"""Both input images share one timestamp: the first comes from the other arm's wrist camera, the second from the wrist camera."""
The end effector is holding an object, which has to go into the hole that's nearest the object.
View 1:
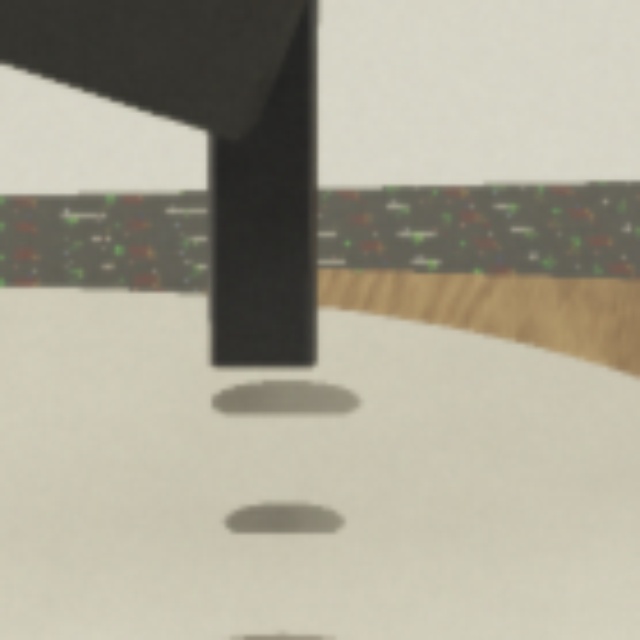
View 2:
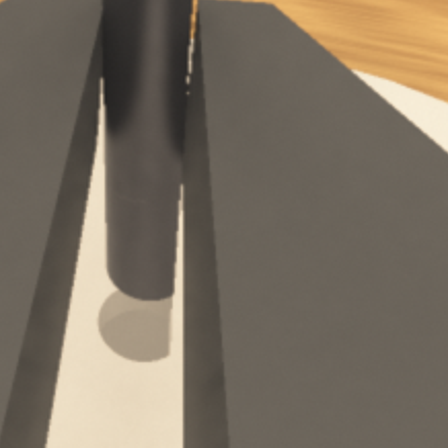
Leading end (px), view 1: (262, 362)
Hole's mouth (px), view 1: (284, 521)
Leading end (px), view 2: (150, 263)
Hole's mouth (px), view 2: (143, 321)
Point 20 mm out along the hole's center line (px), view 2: (152, 229)
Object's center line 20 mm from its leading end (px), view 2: (154, 151)
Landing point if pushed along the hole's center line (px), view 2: (142, 335)
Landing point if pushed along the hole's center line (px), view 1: (263, 521)
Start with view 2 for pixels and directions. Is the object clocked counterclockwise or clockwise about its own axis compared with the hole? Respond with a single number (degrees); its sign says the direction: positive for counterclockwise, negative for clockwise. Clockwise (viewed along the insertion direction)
-1
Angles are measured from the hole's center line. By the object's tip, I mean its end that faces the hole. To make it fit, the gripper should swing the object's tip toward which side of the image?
Left
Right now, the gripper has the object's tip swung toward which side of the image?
Right
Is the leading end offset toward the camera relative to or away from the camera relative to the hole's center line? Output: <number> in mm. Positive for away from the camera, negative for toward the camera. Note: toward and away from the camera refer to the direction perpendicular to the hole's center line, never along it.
-2.0
